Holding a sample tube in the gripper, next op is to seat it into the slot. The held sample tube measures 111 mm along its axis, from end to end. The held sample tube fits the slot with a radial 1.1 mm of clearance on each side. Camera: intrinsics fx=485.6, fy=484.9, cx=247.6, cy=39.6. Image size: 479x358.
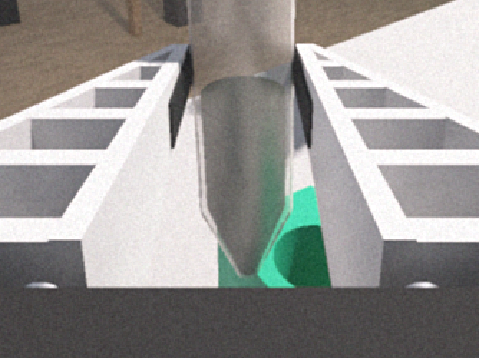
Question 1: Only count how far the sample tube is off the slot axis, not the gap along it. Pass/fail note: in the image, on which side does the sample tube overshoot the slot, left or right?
Left
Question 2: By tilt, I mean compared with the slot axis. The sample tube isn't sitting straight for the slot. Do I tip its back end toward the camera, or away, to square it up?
Toward
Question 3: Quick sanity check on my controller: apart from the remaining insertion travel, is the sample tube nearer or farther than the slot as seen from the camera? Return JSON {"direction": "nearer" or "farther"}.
{"direction": "nearer"}
